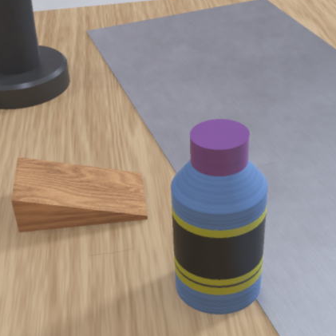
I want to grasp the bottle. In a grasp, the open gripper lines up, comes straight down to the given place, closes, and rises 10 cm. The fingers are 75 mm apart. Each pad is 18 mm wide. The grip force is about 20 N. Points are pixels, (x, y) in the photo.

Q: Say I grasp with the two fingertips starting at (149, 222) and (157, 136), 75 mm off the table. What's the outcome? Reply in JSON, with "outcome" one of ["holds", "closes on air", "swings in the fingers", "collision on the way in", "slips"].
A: {"outcome": "closes on air"}
